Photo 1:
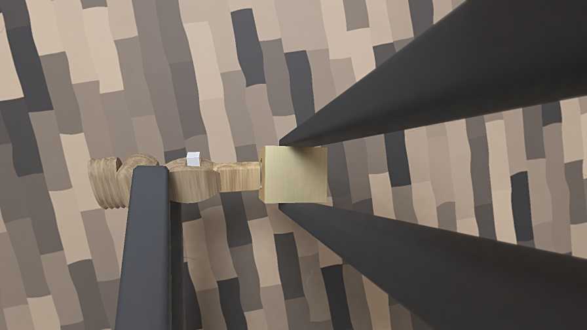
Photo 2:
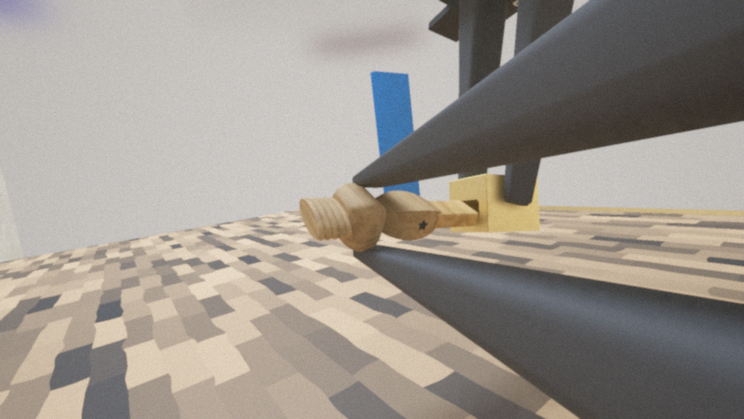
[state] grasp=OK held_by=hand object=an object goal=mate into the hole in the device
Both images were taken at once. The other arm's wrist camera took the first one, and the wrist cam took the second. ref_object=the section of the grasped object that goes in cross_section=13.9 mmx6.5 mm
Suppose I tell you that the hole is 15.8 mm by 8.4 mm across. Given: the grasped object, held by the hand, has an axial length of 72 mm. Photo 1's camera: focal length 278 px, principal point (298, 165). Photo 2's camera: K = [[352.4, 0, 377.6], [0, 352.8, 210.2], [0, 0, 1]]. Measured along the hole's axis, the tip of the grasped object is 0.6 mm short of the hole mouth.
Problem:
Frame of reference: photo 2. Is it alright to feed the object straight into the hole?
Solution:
Not yet. Swing the object's tail end 4° farther from the camera, pivoting on its tip. Roll it 30° counterclockwise, as seen from its tail end. Shift the object 1 mm up in the image and 1 mm farther from the camera. Then guide it straight in.

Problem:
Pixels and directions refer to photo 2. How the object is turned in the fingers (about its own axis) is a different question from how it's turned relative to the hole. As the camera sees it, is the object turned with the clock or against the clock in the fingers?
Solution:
with
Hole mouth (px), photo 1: (261, 174)
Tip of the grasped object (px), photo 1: (259, 175)
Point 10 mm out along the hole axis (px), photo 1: (240, 174)
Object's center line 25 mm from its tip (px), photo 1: (207, 178)
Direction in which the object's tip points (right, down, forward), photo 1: [0.97, -0.05, 0.22]
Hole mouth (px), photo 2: (467, 209)
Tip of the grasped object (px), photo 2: (467, 213)
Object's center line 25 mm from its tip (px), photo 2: (420, 214)
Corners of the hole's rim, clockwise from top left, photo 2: (455, 201), (478, 198), (479, 218), (456, 219)
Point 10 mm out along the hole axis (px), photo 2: (448, 209)
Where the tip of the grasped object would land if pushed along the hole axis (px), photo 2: (468, 213)
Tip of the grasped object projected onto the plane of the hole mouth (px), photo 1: (260, 175)
